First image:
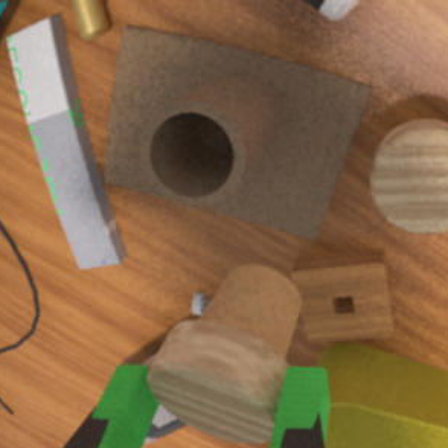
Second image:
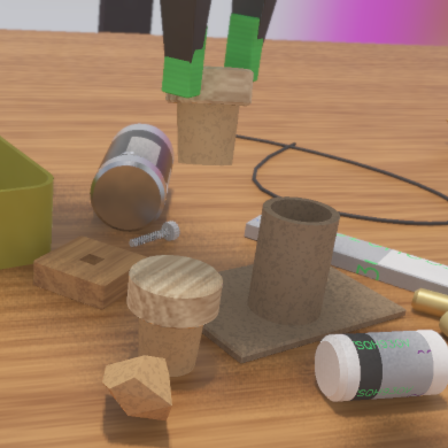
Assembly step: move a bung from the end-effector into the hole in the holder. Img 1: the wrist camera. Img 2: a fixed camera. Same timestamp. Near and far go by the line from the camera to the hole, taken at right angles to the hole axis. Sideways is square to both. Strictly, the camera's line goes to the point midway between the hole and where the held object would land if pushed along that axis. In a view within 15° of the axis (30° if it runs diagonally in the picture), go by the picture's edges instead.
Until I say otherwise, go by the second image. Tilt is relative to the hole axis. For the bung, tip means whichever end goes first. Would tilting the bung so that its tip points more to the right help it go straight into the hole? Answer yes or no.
no
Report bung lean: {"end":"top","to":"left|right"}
{"end":"top","to":"left"}
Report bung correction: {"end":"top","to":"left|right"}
{"end":"top","to":"right"}
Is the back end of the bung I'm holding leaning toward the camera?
No.
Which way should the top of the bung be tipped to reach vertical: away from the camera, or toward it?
toward
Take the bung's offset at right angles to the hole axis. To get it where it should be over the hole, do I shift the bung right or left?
right
